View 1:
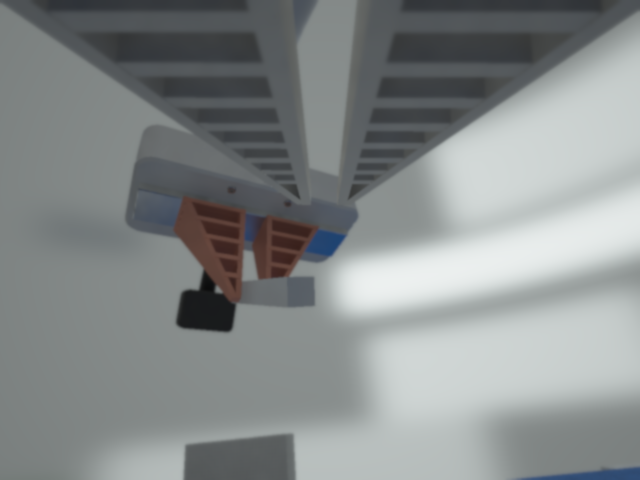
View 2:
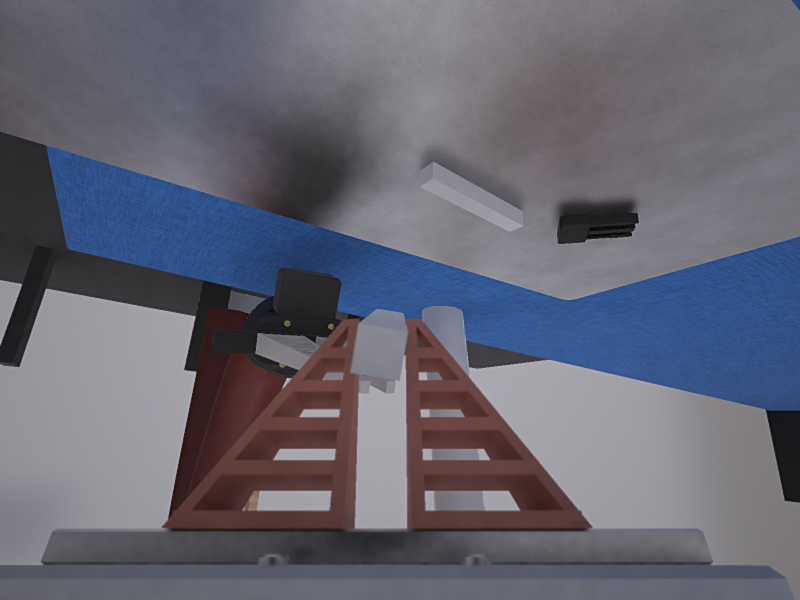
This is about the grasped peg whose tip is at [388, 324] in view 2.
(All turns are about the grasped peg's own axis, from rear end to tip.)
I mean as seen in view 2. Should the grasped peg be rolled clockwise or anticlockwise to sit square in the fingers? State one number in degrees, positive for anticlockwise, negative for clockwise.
9.5

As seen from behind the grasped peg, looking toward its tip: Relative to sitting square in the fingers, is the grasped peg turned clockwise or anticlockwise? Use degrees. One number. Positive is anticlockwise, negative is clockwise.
-9.5
